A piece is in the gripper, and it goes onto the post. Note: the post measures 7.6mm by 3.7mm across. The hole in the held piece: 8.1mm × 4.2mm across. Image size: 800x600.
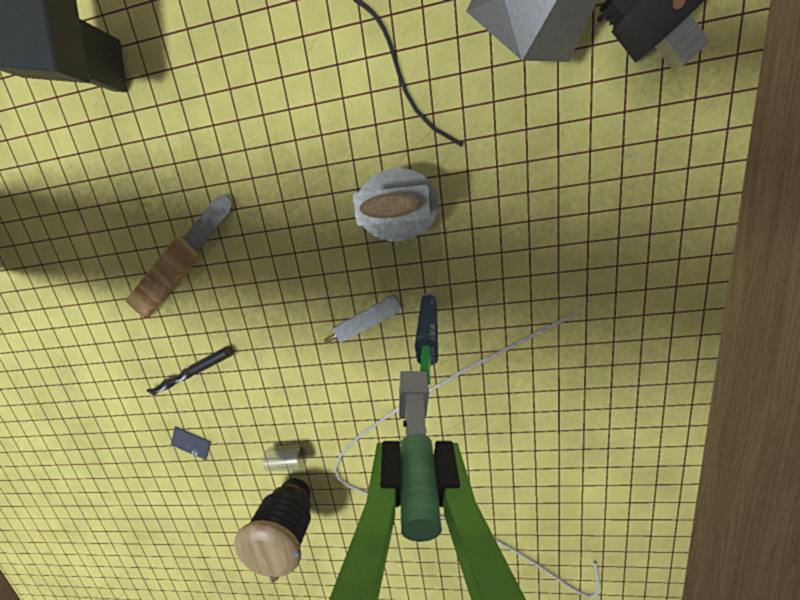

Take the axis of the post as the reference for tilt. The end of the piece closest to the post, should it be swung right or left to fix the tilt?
It should be swung right.

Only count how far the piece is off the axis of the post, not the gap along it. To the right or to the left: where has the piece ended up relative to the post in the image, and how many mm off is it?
To the left, 5 mm

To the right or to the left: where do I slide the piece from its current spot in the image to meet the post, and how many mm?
To the right, 5 mm

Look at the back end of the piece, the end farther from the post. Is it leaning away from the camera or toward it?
Away

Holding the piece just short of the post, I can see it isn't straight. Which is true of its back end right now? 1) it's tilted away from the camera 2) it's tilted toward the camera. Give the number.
1

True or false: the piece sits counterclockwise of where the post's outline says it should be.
False.

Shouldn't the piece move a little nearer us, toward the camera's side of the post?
Yes
